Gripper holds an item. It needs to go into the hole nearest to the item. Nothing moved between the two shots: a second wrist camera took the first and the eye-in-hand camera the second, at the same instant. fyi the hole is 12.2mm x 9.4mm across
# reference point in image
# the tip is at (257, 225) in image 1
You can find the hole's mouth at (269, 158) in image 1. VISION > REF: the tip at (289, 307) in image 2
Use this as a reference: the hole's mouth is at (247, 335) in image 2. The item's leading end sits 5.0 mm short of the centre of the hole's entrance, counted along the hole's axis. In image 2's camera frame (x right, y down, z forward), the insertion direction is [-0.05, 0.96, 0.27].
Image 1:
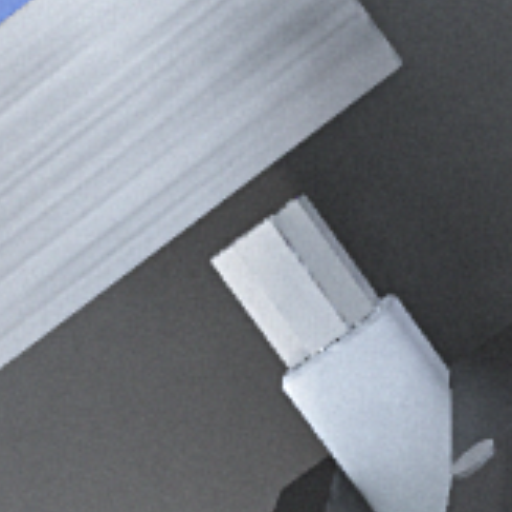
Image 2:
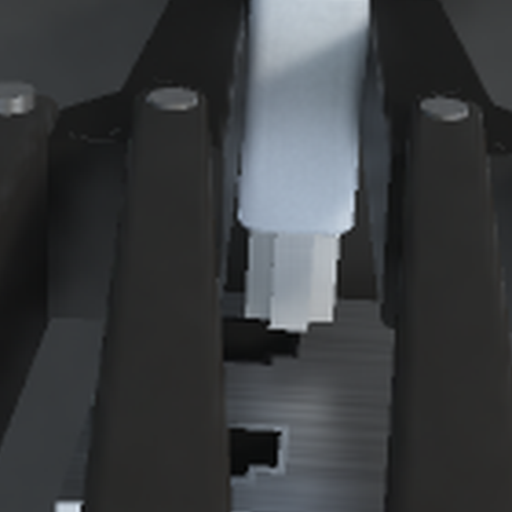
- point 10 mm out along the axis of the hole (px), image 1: (324, 231)
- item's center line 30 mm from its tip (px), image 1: (414, 443)
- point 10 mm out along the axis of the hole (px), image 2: (250, 270)
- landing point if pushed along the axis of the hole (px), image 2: (287, 340)
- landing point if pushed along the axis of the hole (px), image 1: (229, 189)

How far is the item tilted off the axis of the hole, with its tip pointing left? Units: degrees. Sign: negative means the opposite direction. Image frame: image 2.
1

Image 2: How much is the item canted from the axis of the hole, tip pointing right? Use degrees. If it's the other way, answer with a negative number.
-1

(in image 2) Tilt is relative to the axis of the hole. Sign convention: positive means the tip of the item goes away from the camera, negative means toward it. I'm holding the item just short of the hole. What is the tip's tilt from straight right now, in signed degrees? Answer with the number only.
3

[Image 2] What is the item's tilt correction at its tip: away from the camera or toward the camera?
The tip needs 3° toward the camera.

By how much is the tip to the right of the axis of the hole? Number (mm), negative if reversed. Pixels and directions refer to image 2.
5.5

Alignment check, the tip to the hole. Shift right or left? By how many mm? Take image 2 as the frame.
left, 5.5 mm
